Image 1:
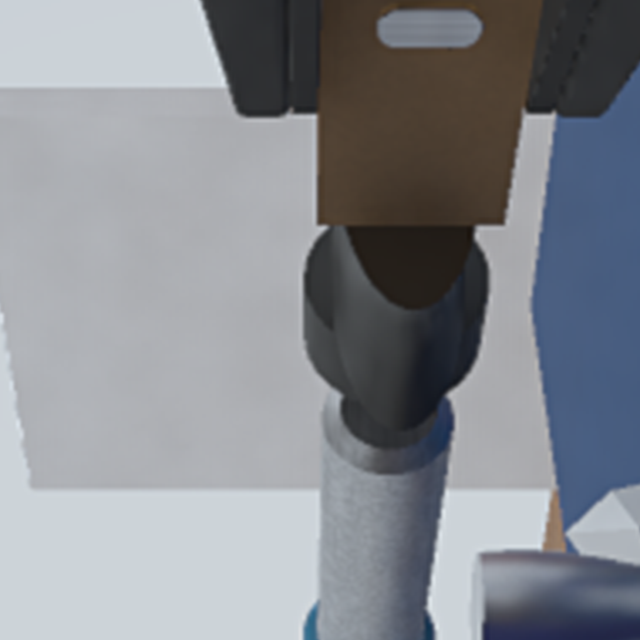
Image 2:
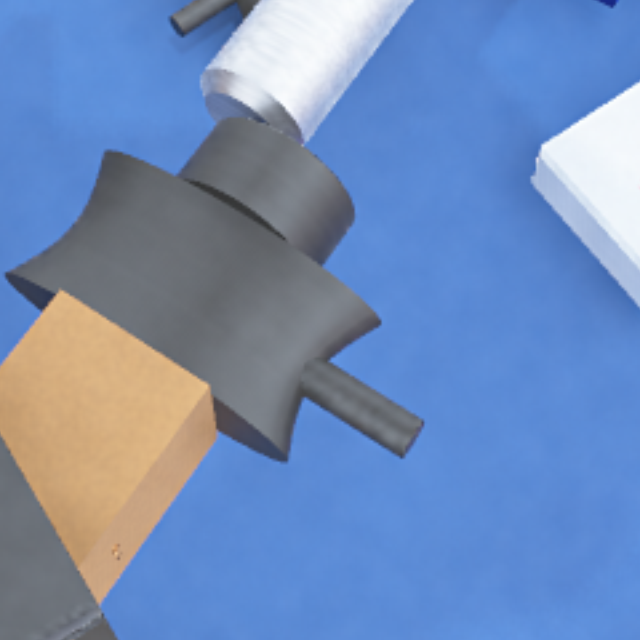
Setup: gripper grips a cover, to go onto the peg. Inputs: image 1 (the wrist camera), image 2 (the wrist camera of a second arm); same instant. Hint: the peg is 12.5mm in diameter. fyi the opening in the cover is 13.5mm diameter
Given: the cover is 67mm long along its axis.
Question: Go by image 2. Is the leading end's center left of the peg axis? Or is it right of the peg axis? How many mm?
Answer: right, 6.4 mm
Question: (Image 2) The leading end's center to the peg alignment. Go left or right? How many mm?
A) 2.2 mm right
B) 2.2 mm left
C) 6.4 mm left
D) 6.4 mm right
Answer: C
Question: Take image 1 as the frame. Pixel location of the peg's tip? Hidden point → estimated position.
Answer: (389, 408)
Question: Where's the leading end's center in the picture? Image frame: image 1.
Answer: (392, 336)
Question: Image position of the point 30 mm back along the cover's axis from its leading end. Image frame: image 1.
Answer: (412, 86)
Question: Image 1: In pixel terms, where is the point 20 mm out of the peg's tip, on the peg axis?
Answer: (401, 262)
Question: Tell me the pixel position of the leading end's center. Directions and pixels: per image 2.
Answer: (285, 172)
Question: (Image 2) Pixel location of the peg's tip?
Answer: (242, 123)
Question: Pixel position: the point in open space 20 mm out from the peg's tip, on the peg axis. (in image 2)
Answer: (123, 277)
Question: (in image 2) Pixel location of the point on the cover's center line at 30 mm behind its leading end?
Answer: (103, 417)
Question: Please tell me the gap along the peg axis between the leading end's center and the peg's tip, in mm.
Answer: 2.1 mm
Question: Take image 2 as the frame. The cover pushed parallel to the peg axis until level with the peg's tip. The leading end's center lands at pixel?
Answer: (297, 157)
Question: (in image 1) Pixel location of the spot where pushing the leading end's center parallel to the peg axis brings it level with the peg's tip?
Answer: (391, 350)
